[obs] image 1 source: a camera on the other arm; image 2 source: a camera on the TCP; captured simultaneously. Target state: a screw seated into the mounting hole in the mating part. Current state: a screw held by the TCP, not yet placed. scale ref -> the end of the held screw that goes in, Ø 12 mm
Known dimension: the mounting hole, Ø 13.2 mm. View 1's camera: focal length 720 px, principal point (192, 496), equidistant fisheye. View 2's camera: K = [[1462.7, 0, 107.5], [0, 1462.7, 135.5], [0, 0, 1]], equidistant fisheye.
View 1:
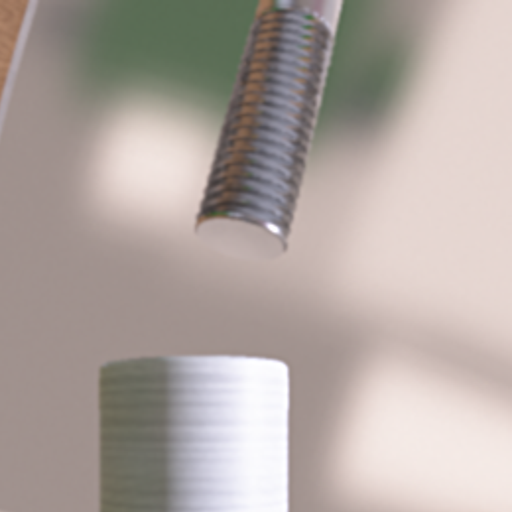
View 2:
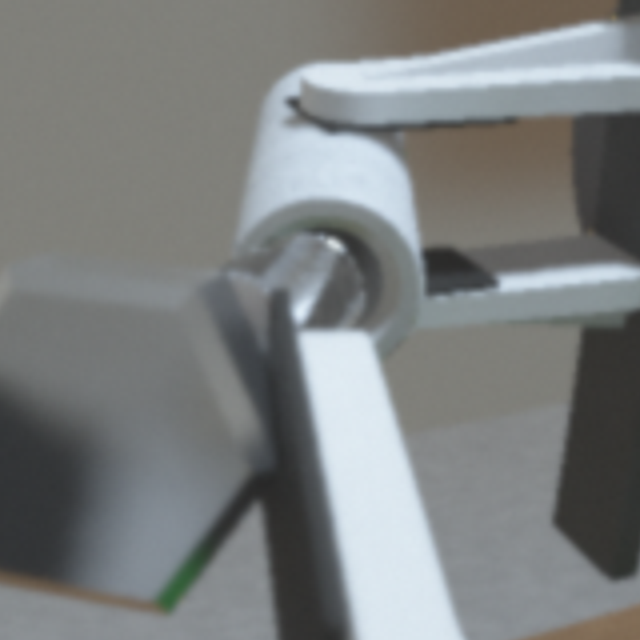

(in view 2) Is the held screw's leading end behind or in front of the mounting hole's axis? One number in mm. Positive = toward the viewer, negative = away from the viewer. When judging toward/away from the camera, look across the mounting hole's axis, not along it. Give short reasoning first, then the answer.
View 2: tip at (306, 292), mounting hole at (324, 288)
View 1: tip at (239, 240), mounting hole at (192, 365)
Let g be the gap along the axis, d the offset away from view 2's camera, and s the offset to the right in view 2
s ≈ -1.8 mm
In view 2 it looks 0.4 mm out along the axis: 0.37 g + 0.93 d + 0.01 s = 0.4
In view 1 it looks 15.4 mm out along the axis: 1.0 g + 0.09 s = 15.4
Solving: g = 15.6 mm, d = -5.7 mm
=> 5.7

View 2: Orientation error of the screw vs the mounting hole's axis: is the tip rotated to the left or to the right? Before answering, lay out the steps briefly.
Tip at (306, 292)
50 mm back along its center line: (169, 387)
If it were straight, that would be at (286, 567)
The difference has a component of 125.7 px to the left
At about 15.05 px/mm, that's 125.7 / 15.05 = 8.4 mm
Its back end leans asin(8.4 / 50) = 10° that way, so its tip points to the right
=> right

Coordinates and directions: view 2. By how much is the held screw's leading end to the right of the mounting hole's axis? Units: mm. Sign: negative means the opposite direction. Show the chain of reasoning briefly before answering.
Tip at (306, 292), mounting hole at (324, 288)
Gap along the axis ≈ 15.6 mm
Pushed straight in, it lands at (309, 239)
Its miss has a component of 16.9 px to the left
Scale that way ≈ 9.14 px/mm
Offset = 16.9 / 9.14 = 1.8 mm
=> -1.8

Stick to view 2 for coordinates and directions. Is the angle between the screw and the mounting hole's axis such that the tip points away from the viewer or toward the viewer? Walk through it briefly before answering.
Tip at (306, 292)
50 mm back along its center line: (169, 387)
If it were straight, that would be at (286, 567)
The difference has a component of 156.9 px toward the viewer
At about 13.05 px/mm, that's 156.9 / 13.05 = 12.0 mm
Its back end leans asin(12.0 / 50) = 14° that way, so its tip points away from the viewer
=> away
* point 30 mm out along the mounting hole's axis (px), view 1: (192, 127)
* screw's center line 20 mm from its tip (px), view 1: (272, 113)
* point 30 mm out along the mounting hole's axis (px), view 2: (319, 410)
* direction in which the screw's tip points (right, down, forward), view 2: [0.31, -0.02, 0.95]
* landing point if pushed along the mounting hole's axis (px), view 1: (240, 366)
